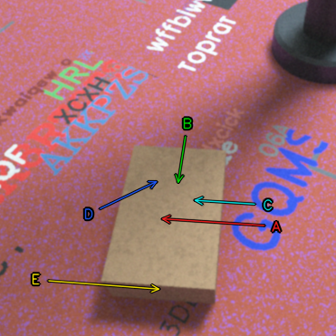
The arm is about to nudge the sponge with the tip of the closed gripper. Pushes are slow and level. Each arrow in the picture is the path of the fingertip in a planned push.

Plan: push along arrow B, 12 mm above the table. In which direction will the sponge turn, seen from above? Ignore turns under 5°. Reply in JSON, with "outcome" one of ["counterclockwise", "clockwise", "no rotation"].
{"outcome": "no rotation"}
